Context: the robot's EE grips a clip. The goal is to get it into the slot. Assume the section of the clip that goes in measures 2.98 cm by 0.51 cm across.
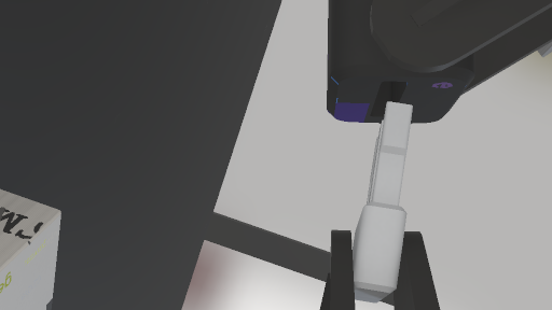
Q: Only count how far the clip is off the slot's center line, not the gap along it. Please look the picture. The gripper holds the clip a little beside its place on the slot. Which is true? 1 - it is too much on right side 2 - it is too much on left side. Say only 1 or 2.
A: 1
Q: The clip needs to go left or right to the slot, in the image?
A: Left
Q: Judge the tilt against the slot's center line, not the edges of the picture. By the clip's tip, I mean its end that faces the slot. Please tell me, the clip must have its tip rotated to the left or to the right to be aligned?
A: To the left.
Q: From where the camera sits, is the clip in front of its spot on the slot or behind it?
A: in front
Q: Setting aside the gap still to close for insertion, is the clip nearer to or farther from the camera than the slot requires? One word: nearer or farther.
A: nearer
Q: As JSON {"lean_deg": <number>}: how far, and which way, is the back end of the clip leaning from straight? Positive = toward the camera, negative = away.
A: {"lean_deg": 5}
